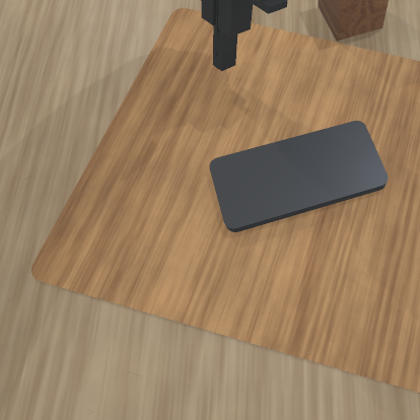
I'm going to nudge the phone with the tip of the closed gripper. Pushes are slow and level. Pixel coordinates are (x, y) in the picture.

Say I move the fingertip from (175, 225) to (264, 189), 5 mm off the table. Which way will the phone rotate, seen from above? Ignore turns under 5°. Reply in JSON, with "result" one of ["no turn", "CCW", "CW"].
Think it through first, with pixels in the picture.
In the picture, it goes mostly right.
The center of mass is at (298, 173).
The push's line passes through the center of mass.
Pushing right, through the center of mass, slides it with almost no turn.
Answer: {"result": "no turn"}
